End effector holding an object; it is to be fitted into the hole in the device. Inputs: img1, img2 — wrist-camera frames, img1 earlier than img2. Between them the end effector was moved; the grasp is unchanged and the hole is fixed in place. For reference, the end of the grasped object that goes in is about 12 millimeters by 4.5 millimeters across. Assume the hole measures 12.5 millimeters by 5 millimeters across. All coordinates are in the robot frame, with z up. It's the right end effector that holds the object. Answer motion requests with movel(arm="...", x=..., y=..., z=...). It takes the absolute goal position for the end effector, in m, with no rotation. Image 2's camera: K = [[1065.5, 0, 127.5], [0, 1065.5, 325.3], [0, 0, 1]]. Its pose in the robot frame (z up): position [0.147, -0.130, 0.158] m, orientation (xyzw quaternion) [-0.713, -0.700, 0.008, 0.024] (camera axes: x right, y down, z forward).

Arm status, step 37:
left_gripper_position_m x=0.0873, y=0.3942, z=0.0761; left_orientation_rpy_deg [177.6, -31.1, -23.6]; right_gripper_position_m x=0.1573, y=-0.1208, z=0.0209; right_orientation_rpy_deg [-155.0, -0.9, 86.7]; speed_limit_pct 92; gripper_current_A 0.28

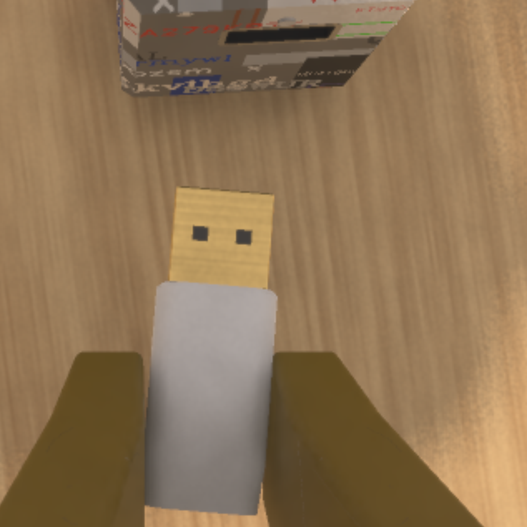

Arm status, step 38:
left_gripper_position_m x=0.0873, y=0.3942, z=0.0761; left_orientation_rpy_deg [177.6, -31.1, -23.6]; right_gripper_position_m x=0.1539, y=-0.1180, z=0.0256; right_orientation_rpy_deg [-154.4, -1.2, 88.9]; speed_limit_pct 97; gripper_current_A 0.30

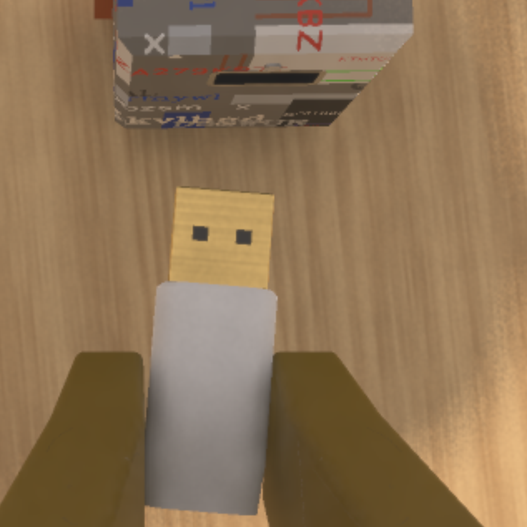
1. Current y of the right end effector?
-0.1180

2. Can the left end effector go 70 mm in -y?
movel(arm="left", x=0.0873, y=0.3242, z=0.0761)

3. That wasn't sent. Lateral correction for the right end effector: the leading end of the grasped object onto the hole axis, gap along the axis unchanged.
movel(arm="right", x=0.1539, y=-0.1129, z=0.0283)

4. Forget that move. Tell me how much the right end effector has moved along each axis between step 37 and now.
x=-0.0034, y=0.0028, z=0.0047
